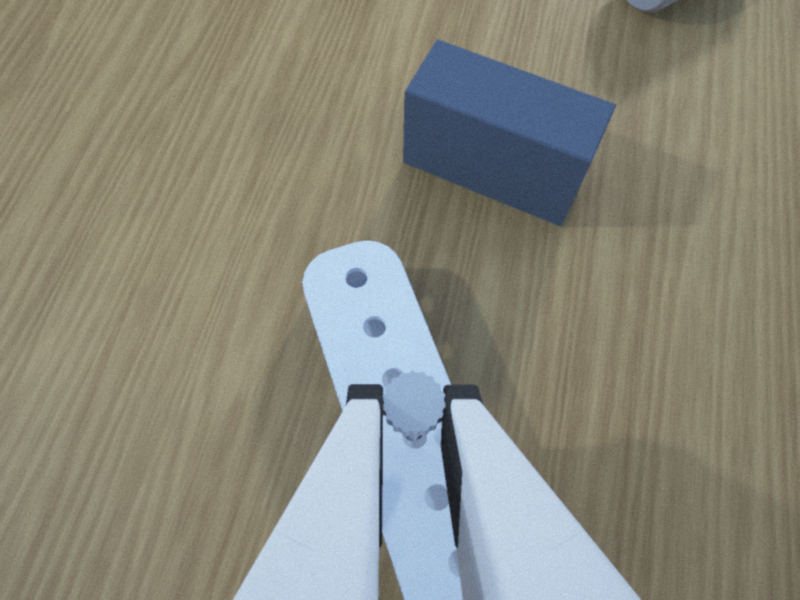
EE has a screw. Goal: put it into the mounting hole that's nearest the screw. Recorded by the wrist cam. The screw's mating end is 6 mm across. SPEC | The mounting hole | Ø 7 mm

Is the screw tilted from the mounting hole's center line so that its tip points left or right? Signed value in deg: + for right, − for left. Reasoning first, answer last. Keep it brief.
Tip at x=413, y=430
30 mm back along its center line: x=413, y=401
If it were straight, that would be at x=416, y=401
The difference has a component of 2.8 px left
At about 4.42 px/mm, that's 2.8 / 4.42 = 0.6 mm
Its upper end leans asin(0.6 / 30) = 1° that way, so its tip points right
So: +1
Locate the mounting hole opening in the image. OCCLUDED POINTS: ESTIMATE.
x=414, y=436
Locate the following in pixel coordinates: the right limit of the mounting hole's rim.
x=427, y=436
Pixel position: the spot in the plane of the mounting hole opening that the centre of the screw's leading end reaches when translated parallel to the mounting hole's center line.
x=412, y=436
